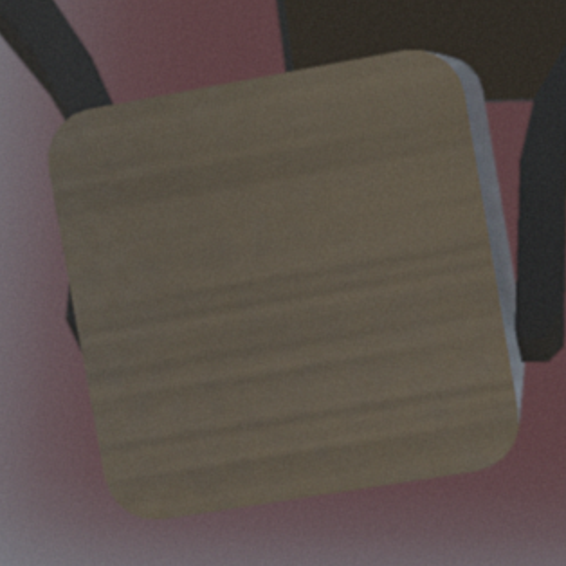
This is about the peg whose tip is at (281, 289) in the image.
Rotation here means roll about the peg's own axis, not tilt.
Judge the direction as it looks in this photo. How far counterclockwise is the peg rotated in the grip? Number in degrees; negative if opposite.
+9

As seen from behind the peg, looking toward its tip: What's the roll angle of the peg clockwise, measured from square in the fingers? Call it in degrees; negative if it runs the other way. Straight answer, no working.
+9

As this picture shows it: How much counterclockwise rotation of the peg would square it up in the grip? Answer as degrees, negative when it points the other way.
-9
